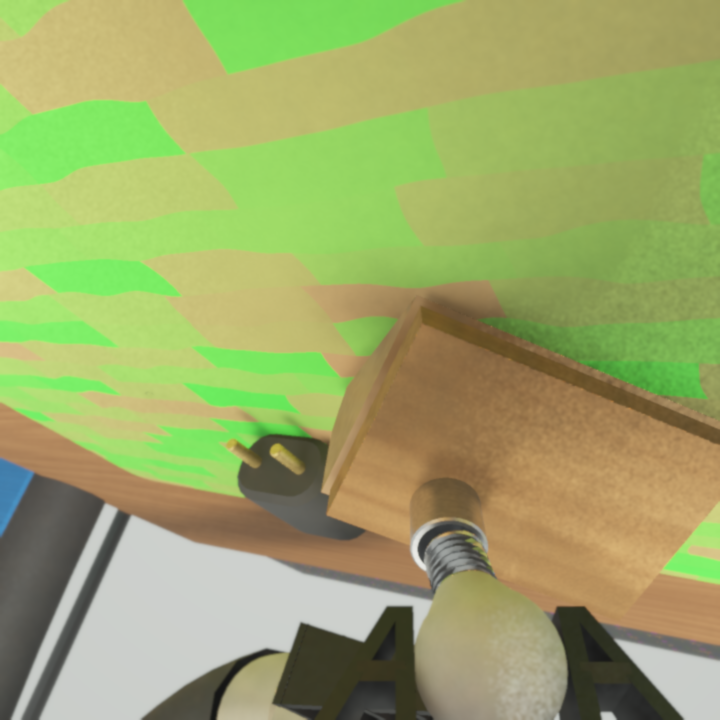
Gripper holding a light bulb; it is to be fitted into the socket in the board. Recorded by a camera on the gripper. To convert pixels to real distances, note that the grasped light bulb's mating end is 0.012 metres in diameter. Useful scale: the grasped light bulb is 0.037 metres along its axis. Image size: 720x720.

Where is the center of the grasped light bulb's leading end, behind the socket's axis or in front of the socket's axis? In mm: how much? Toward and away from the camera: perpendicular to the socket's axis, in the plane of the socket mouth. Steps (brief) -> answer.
Leading end at [454, 554], socket at [449, 549]
Gap along the axis ≈ 2.1 mm
Pushed straight in, it lands at [453, 546]
Its miss has a component of 2.8 px toward the viewer
Scale that way ≈ 4.02 px/mm
Offset = 2.8 / 4.02 = 0.7 mm
=> in front, 0.7 mm

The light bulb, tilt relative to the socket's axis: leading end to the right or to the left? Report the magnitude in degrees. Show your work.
Leading end at [454, 554]
30 mm back along its center line: [495, 684]
If it were straight, that would be at [469, 694]
The difference has a component of 27.1 px to the right
At about 6.8 px/mm, that's 27.1 / 6.8 = 4.0 mm
Its back end leans asin(4.0 / 30) = 8° that way, so its leading end points to the left
=> left, 8 deg

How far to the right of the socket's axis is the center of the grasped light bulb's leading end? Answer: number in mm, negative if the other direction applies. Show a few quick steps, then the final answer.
Leading end at [454, 554], socket at [449, 549]
Gap along the axis ≈ 2.1 mm
Pushed straight in, it lands at [453, 546]
Its miss has a component of 4.5 px to the right
Scale that way ≈ 5.2 px/mm
Offset = 4.5 / 5.2 = 0.9 mm
=> 0.9

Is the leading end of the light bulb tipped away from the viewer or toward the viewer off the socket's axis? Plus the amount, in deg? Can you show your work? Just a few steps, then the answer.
Leading end at [454, 554]
30 mm back along its center line: [495, 684]
If it were straight, that would be at [469, 694]
The difference has a component of 7.2 px toward the viewer
At about 4.61 px/mm, that's 7.2 / 4.61 = 1.6 mm
Its back end leans asin(1.6 / 30) = 3° that way, so its leading end points away from the viewer
=> away, 3 deg

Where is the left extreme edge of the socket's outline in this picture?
[417, 551]

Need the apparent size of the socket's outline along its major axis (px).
64 px

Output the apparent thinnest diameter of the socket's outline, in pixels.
49 px

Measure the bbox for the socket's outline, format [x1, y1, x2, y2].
[417, 524, 481, 573]

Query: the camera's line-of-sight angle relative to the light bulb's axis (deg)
40 deg

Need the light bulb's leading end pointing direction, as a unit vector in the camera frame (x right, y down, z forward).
[-0.07, -0.37, 0.93]

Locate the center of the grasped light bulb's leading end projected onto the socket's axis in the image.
[449, 557]

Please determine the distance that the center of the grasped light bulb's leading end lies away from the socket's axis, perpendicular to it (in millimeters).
1.1 mm
